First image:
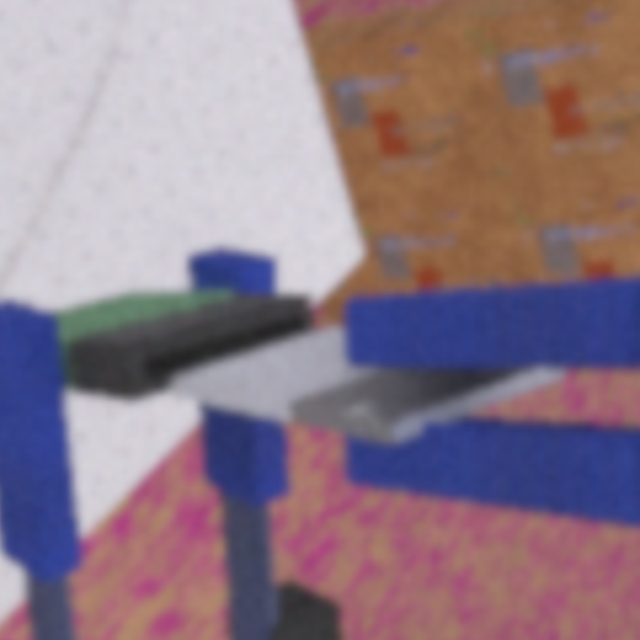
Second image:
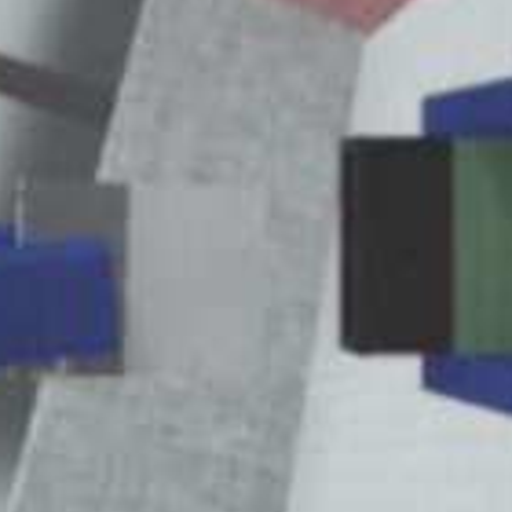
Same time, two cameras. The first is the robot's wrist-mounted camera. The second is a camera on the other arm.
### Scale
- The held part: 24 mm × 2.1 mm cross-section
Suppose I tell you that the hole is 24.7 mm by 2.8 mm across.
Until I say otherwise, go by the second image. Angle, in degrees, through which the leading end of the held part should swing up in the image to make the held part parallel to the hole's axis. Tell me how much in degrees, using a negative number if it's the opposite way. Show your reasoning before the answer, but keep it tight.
Leading end at (264, 281)
20 mm back along its center line: (114, 279)
If it were straight, that would be at (112, 283)
The difference has a component of 4.8 px up in the image
At about 7.99 px/mm, that's 4.8 / 7.99 = 0.6 mm
Its back end leans asin(0.6 / 20) = 2° that way, so its leading end points down in the image
Answer: 2
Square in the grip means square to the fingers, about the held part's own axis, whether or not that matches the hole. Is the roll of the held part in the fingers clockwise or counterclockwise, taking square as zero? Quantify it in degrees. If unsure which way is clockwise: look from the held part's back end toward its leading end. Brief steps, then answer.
Across its leading end, its midline runs from (261, 373) to (266, 189)
Square in the fingers, that would run from (253, 367) to (275, 191)
So it's rolled about 14° counterclockwise
Answer: counterclockwise, 14°
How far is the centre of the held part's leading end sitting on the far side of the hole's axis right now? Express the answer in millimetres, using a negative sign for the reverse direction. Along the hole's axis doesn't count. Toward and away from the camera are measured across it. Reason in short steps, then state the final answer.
The second image: leading end at (264, 281), hole at (346, 245)
The first image: leading end at (256, 360), hole at (226, 346)
Let g be the gap along the axis, d the offset away from the second image's camera, and s the offset downward in the second image
s ≈ 4.6 mm
In the second image it looks 10.7 mm out along the axis: 0.92 g + 0.39 d - 0.01 s = 10.7
In the first image it looks 1.3 mm across the axis (down is positive): -0.94 d + 0.34 s = 1.3
Solving: g = 11.6 mm, d = 0.3 mm
Answer: 0.3
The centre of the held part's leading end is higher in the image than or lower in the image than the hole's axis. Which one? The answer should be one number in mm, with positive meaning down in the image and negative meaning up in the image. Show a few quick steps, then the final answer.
Leading end at (264, 281), hole at (346, 245)
Gap along the axis ≈ 11.5 mm
Pushed straight in, it lands at (346, 280)
Its miss has a component of 34.8 px down in the image
Scale that way ≈ 7.49 px/mm
Offset = 34.8 / 7.49 = 4.6 mm
Answer: 4.6
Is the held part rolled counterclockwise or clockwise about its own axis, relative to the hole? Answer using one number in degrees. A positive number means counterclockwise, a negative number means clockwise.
1
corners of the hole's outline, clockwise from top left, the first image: (143, 358), (302, 313), (305, 334), (146, 381)
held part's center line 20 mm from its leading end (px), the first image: (387, 382)
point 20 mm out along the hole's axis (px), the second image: (201, 246)
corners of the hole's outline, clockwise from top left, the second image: (342, 153), (350, 152), (350, 338), (342, 336)
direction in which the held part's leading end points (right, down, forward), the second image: [0.96, 0.03, 0.28]
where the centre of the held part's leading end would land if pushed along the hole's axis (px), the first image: (196, 354)
